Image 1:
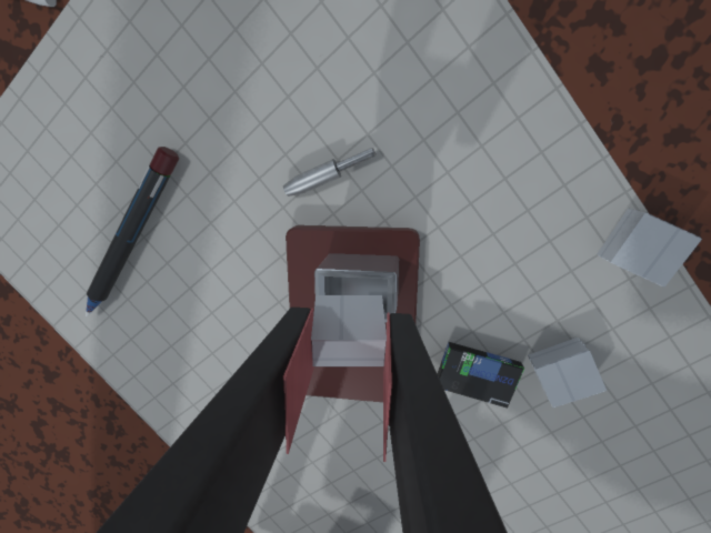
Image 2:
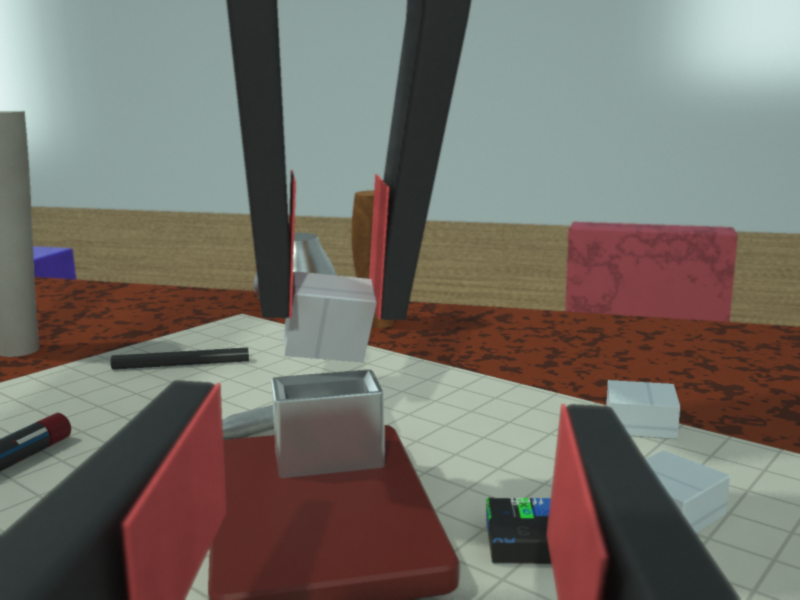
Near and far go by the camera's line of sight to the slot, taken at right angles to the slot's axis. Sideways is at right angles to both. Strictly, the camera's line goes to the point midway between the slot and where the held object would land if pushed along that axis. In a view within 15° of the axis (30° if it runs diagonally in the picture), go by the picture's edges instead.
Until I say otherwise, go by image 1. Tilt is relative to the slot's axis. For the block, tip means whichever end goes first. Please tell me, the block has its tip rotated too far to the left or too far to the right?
Too far to the left.
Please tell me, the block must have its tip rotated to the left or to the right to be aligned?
To the right.
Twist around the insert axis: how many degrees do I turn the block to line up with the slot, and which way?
2.2°, counterclockwise
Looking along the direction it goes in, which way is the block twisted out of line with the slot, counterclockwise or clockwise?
It's twisted 2.2° clockwise out of line.
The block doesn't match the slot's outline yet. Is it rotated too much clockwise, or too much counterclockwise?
It's rotated too much clockwise.
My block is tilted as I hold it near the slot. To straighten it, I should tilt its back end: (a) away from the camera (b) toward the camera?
b
